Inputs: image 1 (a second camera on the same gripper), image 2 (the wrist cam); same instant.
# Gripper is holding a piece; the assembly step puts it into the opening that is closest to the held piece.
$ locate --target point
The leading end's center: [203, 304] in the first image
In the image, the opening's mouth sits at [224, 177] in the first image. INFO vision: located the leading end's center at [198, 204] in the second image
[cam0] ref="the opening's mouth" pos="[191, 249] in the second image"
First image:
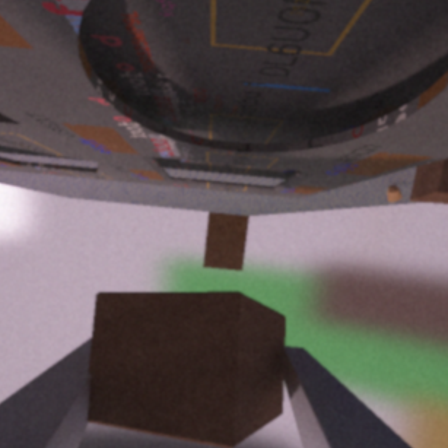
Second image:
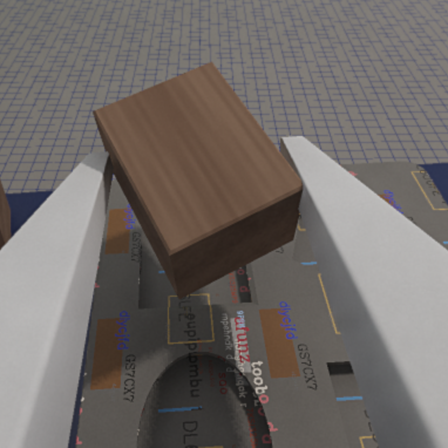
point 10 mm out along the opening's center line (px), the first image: [220, 209]
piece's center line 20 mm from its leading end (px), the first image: [199, 371]
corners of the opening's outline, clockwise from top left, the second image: [141, 207], [235, 202], [252, 300], [137, 307]
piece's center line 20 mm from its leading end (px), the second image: [195, 172]
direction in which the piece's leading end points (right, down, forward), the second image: [0.05, 0.54, 0.84]
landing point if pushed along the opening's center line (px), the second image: [200, 282]
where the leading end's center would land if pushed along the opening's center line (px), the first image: [217, 169]
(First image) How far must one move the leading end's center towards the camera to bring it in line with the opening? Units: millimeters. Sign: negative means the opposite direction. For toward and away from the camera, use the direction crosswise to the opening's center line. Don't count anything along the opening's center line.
-16.9
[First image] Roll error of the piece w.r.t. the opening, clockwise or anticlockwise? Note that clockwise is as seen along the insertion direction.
anticlockwise
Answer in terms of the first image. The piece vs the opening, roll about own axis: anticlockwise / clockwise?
anticlockwise
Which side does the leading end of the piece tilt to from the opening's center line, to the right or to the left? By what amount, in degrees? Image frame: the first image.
3 degrees left
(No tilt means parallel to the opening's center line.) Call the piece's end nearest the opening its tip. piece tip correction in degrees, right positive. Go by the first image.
3
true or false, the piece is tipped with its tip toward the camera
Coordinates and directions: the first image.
false
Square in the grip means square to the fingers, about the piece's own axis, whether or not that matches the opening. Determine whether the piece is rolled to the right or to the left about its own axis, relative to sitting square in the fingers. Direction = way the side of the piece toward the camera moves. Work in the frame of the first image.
left
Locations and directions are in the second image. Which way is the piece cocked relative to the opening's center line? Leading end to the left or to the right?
right
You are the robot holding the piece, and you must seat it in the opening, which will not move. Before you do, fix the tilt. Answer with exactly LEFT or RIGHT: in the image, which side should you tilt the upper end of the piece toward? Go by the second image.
RIGHT
